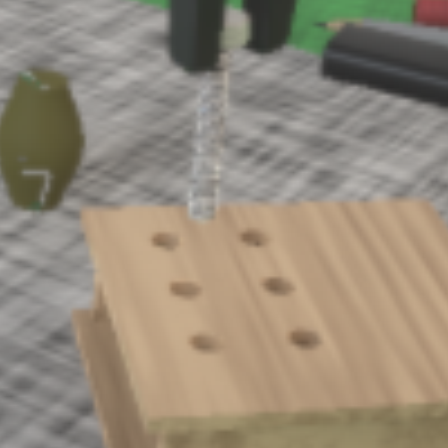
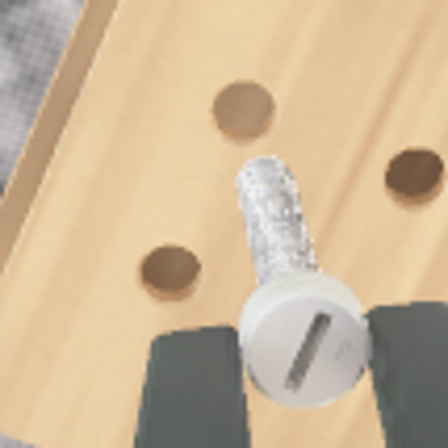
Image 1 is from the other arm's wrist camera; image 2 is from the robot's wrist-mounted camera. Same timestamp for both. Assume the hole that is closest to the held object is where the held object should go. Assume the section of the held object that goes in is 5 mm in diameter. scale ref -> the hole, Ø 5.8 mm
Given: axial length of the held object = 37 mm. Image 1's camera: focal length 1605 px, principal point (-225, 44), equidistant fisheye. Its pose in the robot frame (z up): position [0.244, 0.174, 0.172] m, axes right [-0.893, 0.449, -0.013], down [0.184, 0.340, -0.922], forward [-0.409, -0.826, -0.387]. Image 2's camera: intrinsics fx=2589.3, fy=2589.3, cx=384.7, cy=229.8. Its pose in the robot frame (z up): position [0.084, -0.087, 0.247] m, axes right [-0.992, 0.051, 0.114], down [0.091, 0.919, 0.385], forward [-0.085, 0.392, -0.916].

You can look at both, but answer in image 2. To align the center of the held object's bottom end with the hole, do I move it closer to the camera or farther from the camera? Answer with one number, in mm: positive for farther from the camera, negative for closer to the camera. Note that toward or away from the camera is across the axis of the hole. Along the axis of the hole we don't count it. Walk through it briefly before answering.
Image 2: tip at (265, 181), hole at (244, 112)
Image 1: tip at (201, 215), hole at (185, 287)
Let g be the gap along the axis, d the offset away from image 2's camera, and s the offset to the right in image 2
s ≈ 0.7 mm
In image 2 it looks 6.1 mm out along the axis: 0.35 g + 0.94 d = 6.1
In image 1 it looks 12.6 mm out along the axis: 0.86 g - 0.33 d + 0.39 s = 12.6
Solving: g = 14.7 mm, d = 1.0 mm
So: -1.0

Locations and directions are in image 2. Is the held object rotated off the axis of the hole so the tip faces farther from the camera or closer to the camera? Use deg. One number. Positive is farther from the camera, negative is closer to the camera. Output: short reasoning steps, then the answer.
Tip at (265, 181)
30 mm back along its center line: (298, 316)
If it were straight, that would be at (293, 328)
The difference has a component of 10.3 px closer to the camera
At about 12.06 px/mm, that's 10.3 / 12.06 = 0.9 mm
Its tail end leans asin(0.9 / 30) = 2° that way, so its tip points farther from the camera
So: 2
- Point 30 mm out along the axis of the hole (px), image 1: (203, 134)
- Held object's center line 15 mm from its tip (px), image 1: (209, 135)
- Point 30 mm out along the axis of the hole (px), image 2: (268, 240)
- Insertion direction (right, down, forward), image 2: [-0.11, -0.38, 0.92]
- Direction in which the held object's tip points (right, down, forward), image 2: [-0.13, -0.36, 0.93]
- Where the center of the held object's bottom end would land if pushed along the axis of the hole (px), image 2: (253, 121)
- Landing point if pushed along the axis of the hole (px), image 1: (192, 289)
